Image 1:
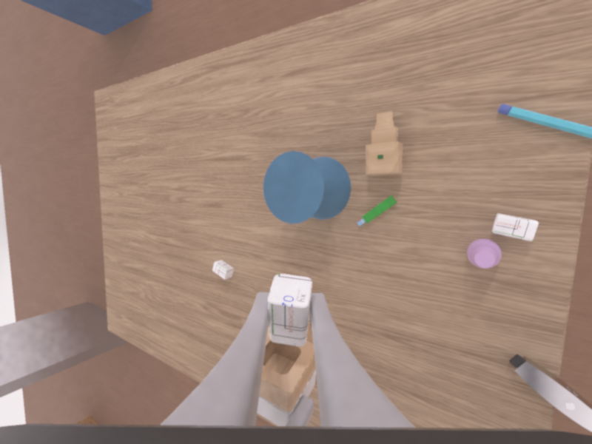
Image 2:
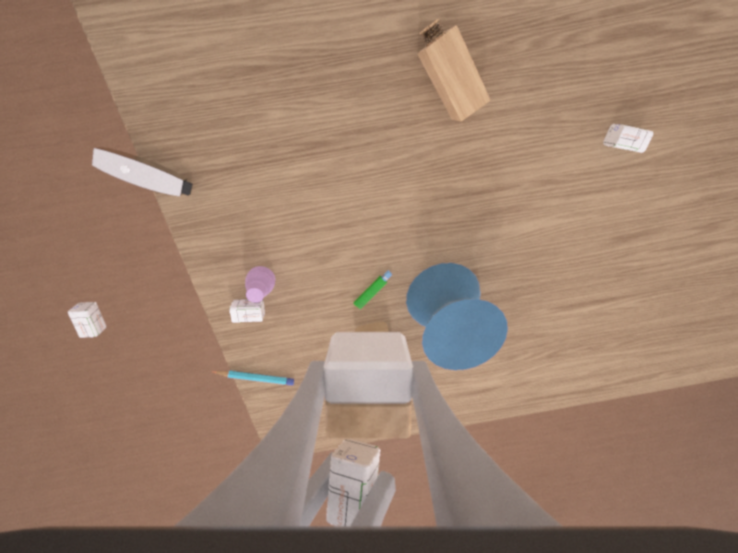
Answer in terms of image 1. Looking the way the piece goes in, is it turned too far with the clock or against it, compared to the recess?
Against it
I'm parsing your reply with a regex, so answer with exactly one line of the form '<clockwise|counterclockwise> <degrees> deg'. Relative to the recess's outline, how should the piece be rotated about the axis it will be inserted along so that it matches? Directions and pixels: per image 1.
clockwise 20 deg
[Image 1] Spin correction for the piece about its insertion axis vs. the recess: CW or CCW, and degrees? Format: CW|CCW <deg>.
CW 20
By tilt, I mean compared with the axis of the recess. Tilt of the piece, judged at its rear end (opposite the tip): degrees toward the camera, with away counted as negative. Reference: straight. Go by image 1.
11°
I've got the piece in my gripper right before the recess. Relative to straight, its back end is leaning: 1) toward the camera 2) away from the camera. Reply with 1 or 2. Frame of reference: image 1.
1
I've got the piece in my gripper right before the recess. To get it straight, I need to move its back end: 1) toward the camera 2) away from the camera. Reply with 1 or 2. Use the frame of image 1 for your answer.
2
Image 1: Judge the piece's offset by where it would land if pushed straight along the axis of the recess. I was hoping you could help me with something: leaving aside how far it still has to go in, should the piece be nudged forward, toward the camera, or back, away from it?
back
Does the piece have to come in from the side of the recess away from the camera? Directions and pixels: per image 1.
No
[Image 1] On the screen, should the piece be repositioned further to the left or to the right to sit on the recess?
It should be repositioned further to the left.
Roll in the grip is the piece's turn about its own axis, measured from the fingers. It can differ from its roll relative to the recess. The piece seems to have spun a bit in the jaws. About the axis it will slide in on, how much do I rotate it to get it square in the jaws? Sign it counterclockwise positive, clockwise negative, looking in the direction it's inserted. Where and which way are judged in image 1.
9°
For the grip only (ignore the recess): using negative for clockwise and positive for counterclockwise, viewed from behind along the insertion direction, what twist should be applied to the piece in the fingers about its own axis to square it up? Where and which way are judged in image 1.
9°
